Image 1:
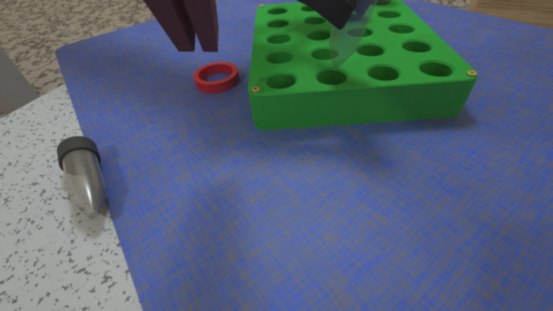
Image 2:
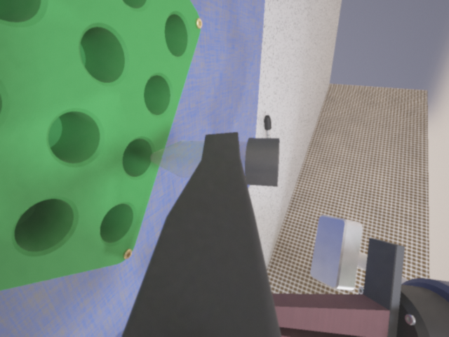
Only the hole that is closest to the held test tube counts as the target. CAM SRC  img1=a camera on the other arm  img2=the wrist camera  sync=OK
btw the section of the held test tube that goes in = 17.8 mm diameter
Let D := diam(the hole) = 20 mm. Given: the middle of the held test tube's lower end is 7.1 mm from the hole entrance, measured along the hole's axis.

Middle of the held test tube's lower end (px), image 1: (335, 66)
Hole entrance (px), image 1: (331, 75)
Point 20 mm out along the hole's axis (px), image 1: (333, 46)
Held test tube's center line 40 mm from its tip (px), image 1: (358, 2)
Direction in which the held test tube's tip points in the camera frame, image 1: [-0.13, 0.59, 0.80]
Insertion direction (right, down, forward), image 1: [0.08, 0.70, 0.71]
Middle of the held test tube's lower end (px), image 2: (152, 157)
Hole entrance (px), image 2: (140, 158)
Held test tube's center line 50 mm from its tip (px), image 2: (252, 161)
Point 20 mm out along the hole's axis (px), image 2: (171, 166)
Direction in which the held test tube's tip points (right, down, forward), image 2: [-0.97, -0.04, 0.24]
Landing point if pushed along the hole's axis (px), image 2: (142, 155)
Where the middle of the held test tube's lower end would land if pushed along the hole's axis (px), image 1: (334, 76)

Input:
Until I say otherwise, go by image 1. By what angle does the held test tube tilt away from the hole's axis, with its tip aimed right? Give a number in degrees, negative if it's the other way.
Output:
-13

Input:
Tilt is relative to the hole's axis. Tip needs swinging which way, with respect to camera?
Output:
Toward the camera.

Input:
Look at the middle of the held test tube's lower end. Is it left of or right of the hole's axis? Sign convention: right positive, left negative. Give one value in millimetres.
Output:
2.0

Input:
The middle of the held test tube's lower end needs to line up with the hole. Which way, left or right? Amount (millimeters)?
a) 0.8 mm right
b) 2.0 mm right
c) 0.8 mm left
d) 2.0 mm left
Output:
d
